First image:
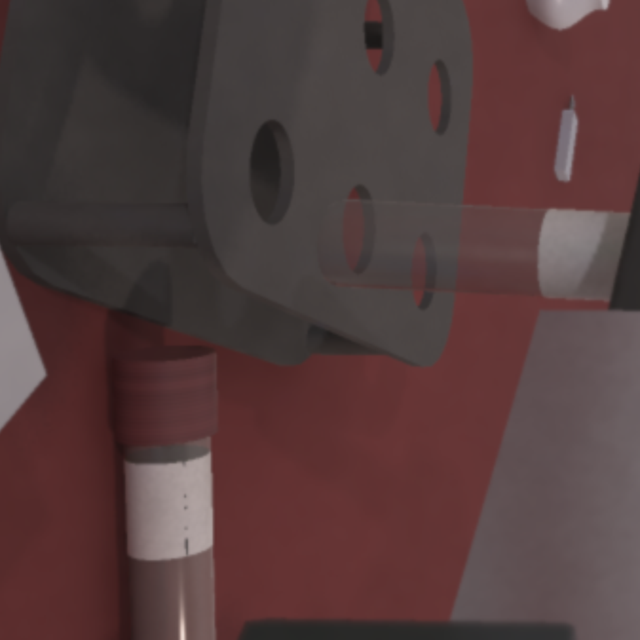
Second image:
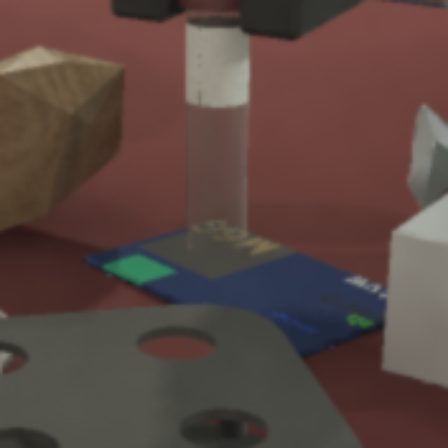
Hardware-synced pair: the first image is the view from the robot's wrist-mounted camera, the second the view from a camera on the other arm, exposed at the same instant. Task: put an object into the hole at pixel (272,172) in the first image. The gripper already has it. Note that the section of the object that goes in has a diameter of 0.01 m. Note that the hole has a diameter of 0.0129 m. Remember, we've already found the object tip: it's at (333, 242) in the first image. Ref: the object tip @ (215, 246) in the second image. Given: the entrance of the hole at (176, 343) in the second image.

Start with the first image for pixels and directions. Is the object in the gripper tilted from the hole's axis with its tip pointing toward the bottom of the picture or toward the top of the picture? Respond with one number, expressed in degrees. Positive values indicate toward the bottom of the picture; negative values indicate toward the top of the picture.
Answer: -2
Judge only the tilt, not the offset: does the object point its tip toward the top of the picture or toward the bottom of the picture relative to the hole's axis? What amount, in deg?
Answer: up, 2°
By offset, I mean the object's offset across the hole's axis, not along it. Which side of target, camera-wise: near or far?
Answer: Near.
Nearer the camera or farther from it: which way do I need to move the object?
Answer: Farther from it.
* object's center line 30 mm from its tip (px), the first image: (594, 255)
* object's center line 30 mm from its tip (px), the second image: (217, 66)
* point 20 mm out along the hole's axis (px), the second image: (179, 225)
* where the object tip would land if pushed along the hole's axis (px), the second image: (213, 312)
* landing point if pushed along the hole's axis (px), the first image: (230, 241)
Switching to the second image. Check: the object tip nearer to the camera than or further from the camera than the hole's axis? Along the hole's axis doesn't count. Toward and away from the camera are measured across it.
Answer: further
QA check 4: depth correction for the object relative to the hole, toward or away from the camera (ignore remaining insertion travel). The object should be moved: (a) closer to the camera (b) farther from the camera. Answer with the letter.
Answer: a
